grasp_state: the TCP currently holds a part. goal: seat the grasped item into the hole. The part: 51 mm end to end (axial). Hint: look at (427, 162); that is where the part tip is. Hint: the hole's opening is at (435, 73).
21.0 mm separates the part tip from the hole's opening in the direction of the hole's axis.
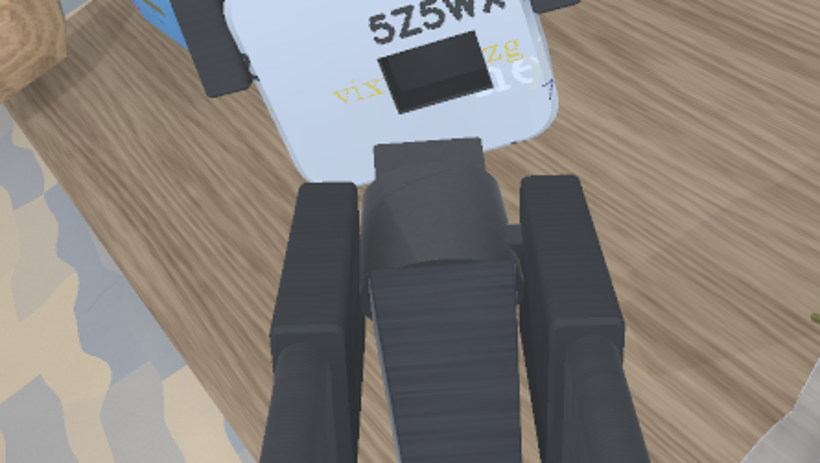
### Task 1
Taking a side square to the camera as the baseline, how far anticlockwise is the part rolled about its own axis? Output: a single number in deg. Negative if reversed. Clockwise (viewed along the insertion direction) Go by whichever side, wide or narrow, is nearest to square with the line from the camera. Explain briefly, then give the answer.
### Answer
Across its leading end, its midline runs from (377, 166) to (477, 158)
Square to the camera, that would run from (377, 167) to (477, 156)
So it's rolled about 3° clockwise
Final answer: -3
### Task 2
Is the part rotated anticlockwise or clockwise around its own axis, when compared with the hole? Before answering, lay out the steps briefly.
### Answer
Across its leading end, its midline runs from (377, 166) to (477, 158)
Matched to the hole, that would run from (380, 174) to (475, 149)
So it's rolled about 16° clockwise
Final answer: clockwise
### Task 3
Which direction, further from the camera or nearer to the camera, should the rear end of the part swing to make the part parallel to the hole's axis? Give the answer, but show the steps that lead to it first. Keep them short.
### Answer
If it were straight, the part would be seen about 35° from end-on
It's seen about 51° from end-on
Its rear end leans 51 - 35 = 16° further from the camera, so its leading end points nearer to the camera
Final answer: nearer
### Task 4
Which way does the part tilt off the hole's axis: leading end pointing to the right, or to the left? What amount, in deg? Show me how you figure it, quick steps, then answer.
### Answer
Leading end at (427, 162)
30 mm back along its center line: (450, 372)
If it were straight, that would be at (431, 327)
The difference has a component of 16.6 px to the right
At about 9.33 px/mm, that's 16.6 / 9.33 = 1.8 mm
Its rear end leans asin(1.8 / 30) = 3° that way, so its leading end points to the left
Final answer: 3° left
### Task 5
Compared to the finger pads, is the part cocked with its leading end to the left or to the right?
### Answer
left
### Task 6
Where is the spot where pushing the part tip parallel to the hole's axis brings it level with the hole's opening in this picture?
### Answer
(424, 76)
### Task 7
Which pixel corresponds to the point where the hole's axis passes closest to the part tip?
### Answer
(439, 158)
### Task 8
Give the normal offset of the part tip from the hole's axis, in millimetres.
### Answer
1.6
